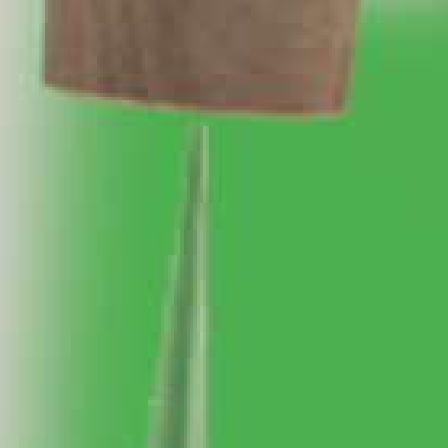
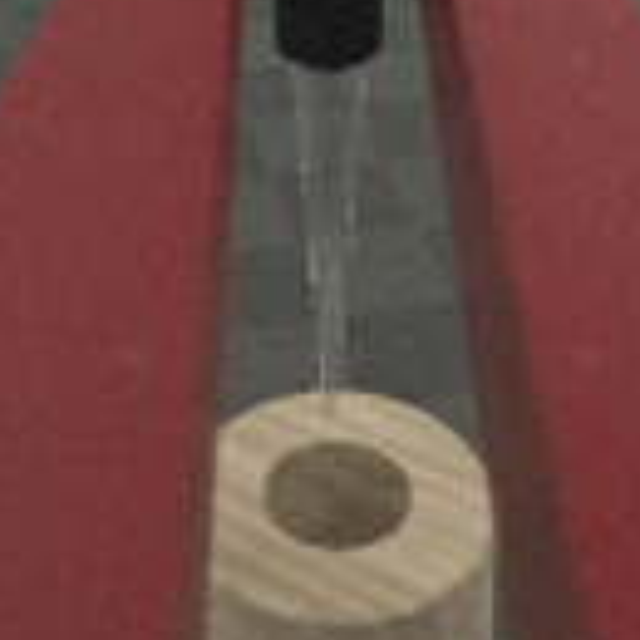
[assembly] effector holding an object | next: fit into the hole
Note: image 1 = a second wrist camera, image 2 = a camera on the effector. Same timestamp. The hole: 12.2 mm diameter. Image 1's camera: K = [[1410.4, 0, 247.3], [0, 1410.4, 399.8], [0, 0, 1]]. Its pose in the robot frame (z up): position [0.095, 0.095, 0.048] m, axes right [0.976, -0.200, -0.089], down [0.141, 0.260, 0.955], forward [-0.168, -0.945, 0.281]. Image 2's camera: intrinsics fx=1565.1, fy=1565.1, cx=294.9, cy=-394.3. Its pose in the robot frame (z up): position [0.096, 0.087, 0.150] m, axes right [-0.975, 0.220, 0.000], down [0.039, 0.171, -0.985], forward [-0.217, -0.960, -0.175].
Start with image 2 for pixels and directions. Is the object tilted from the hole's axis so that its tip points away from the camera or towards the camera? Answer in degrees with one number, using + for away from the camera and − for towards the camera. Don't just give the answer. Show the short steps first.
If it were straight, the object would be seen about 53° from end-on
It's seen about 45° from end-on
Its rear end leans 53 - 45 = 8° towards the camera, so its tip points away from the camera
Final answer: 8
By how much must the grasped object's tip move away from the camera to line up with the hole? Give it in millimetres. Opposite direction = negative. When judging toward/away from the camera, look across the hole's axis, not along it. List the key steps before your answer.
Image 2: tip at (330,409), hole at (337,492)
Image 1: tip at (198,122), hole at (194,98)
Let g be the gap along the axis, d the offset away from image 2's camera, and s the offset to the right in image 2
s ≈ -0.6 mm
In image 2 it looks 6.1 mm out along the axis: 0.77 g + 0.64 d = 6.1
In image 1 it looks 2.0 mm out along the axis: 1.0 g - 0.08 d = 2.0
Solving: g = 2.5 mm, d = 6.5 mm
Final answer: -6.5
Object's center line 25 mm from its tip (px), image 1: (179,399)
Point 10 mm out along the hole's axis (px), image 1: (185,217)
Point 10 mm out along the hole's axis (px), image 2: (338,382)
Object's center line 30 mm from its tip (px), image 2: (328,107)
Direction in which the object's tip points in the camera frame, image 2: [0.01, 0.95, 0.30]
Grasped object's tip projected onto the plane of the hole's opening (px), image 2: (330,436)
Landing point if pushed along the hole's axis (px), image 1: (200,93)
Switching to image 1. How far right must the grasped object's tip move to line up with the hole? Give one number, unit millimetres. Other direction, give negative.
-0.5
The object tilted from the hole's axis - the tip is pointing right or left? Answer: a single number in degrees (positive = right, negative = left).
-1
